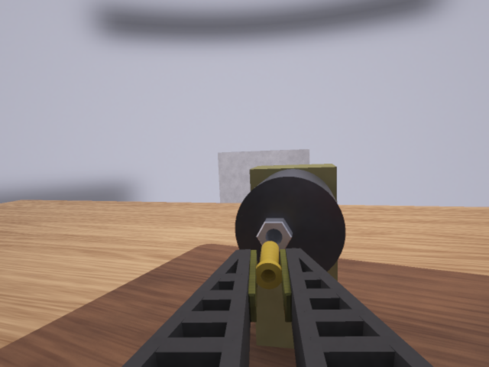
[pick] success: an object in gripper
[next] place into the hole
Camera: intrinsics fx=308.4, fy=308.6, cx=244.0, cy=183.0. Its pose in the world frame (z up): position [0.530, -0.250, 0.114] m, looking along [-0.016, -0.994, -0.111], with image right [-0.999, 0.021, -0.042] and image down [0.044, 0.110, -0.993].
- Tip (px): [270, 249]
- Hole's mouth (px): [273, 237]
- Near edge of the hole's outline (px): [276, 229]
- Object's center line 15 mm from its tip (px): [268, 268]
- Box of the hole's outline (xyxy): [265, 228, 282, 245]
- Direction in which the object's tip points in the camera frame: [0.11, -0.19, 0.98]
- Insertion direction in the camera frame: [0.20, -0.12, 0.97]
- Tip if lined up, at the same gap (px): [270, 246]
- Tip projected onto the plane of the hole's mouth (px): [273, 239]
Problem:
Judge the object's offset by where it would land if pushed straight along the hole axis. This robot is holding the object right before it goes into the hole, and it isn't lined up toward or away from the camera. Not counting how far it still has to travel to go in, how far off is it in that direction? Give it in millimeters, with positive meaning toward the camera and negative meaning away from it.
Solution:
-0.9 mm
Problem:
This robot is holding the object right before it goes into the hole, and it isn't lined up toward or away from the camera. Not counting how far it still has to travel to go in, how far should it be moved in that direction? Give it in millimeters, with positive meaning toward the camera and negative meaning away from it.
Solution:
+0.9 mm
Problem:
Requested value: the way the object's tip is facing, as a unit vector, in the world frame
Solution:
[-0.13, -0.99, 0.08]
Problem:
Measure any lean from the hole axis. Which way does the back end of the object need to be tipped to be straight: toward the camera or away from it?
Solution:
The back end needs to be tipped toward the camera.
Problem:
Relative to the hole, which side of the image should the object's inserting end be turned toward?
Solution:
Right
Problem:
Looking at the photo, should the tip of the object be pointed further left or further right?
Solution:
It should be pointed further right.
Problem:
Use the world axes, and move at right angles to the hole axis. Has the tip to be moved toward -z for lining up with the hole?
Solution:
No
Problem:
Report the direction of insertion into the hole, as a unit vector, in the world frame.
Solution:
[-0.22, -0.98, 0.00]
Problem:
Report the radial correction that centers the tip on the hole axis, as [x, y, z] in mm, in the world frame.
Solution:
[-0.1, 0.0, 1.0]
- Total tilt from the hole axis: 7°
